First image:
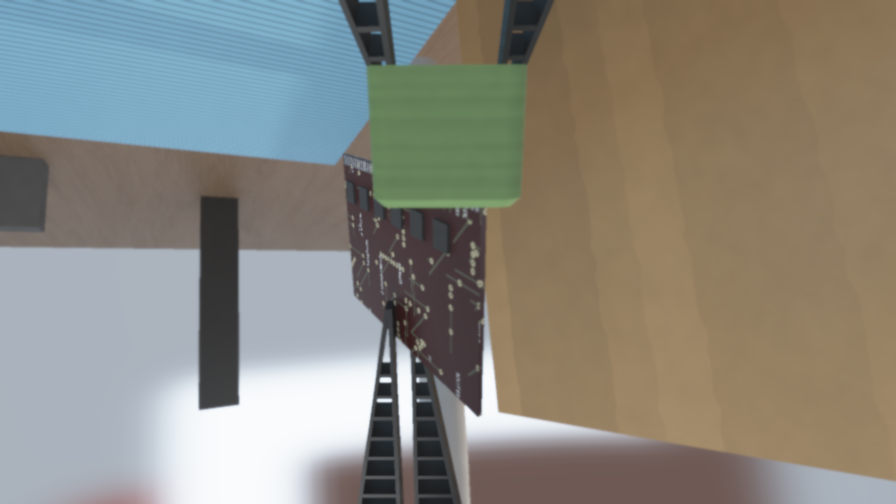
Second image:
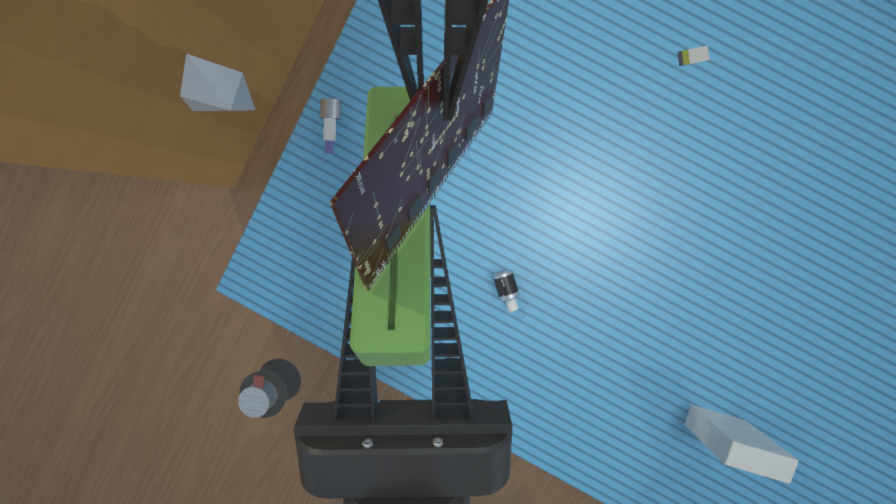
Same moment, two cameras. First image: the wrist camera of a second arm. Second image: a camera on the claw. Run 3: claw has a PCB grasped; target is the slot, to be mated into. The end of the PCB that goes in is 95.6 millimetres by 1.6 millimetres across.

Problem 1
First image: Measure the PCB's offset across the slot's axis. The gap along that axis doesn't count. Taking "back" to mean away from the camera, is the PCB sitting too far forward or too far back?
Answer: too far back
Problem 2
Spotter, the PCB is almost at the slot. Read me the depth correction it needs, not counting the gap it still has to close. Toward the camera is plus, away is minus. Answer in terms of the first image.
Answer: +7.5 mm
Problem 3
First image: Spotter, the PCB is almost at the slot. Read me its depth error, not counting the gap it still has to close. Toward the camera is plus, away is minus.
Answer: -7.5 mm
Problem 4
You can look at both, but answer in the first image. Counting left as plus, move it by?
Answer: -15.3 mm
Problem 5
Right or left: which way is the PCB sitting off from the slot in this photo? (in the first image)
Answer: left
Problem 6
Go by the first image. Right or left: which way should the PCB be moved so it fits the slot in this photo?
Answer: right
